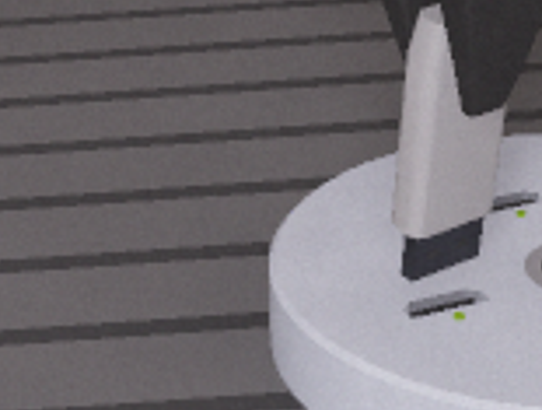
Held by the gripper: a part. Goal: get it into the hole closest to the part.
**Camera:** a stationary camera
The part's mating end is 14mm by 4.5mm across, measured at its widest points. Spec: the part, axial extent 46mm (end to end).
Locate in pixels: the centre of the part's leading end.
[436, 263]

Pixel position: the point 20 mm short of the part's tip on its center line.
[448, 158]

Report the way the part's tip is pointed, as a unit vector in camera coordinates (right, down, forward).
[0.00, 0.81, 0.59]

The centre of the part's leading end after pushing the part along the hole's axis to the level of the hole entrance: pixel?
[435, 295]

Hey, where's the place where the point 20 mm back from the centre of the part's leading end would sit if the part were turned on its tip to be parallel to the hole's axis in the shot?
[440, 151]

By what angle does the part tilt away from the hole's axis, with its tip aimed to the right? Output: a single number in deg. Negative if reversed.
-4

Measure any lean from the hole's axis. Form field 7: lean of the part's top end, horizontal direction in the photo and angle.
Right, 4°

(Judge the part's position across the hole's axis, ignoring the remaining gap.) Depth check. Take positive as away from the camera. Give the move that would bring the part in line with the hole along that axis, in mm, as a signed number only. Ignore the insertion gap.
-2.2

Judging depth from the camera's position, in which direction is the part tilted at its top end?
Toward the camera's position

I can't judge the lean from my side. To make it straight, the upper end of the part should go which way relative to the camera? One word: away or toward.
away

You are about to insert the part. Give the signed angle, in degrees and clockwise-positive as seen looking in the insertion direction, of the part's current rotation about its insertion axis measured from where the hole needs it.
-12°

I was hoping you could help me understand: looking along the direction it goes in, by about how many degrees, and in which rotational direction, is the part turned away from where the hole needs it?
12° counterclockwise
